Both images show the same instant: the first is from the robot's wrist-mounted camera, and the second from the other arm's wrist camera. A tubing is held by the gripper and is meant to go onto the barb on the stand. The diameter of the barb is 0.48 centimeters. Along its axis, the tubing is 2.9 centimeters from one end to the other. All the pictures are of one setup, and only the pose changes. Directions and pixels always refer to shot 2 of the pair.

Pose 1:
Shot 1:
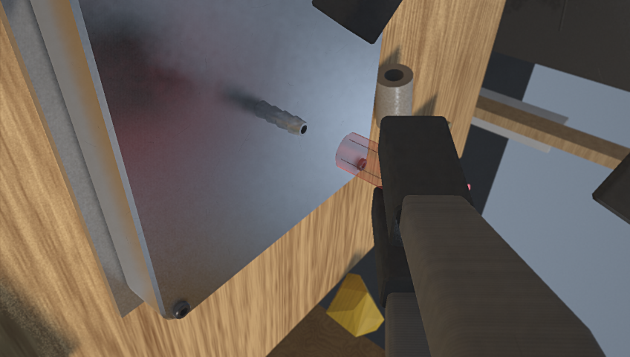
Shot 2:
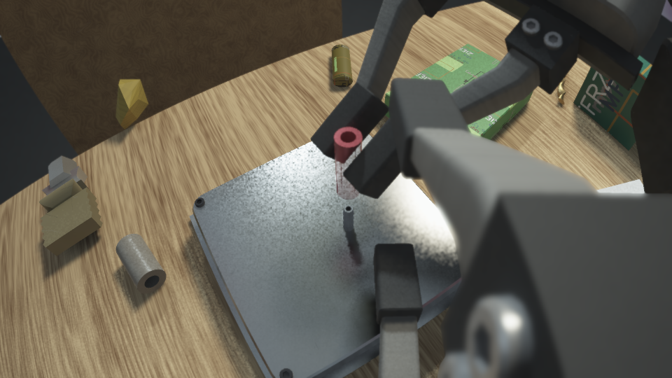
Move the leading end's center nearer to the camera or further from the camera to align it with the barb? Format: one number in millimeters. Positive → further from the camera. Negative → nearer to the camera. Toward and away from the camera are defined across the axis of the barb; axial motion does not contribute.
0.0

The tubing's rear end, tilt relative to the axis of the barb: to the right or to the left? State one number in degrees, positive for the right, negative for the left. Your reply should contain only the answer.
0

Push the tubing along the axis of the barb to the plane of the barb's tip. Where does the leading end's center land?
(348, 208)

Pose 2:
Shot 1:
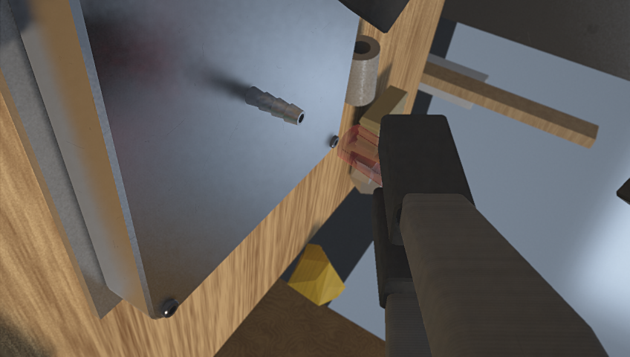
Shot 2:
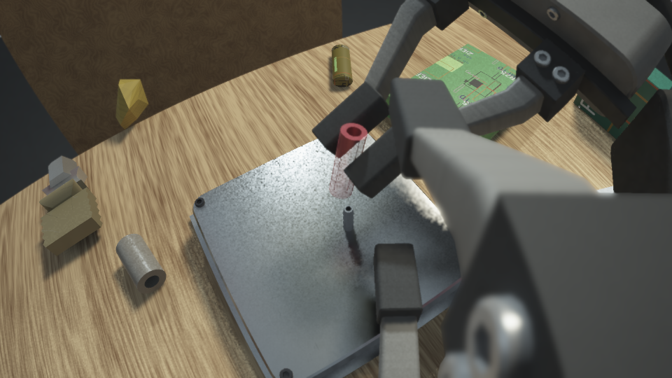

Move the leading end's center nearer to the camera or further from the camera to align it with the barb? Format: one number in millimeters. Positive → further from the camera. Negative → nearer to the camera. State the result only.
-0.5

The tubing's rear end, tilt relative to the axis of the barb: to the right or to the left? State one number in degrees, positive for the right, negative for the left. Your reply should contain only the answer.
10

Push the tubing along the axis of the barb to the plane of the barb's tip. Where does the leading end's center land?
(341, 207)

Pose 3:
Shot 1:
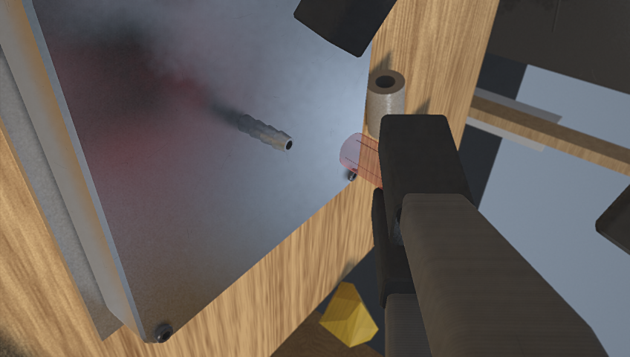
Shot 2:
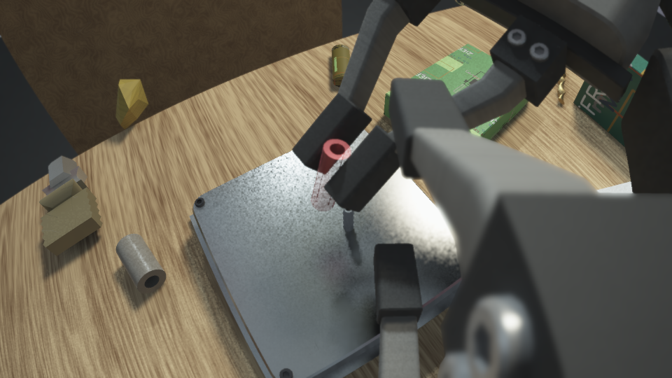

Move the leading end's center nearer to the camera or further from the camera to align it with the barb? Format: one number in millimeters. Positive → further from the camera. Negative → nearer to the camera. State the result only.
3.6

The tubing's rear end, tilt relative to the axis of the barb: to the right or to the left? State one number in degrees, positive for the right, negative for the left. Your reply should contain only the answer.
13

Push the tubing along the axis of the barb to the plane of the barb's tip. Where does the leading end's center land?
(324, 217)
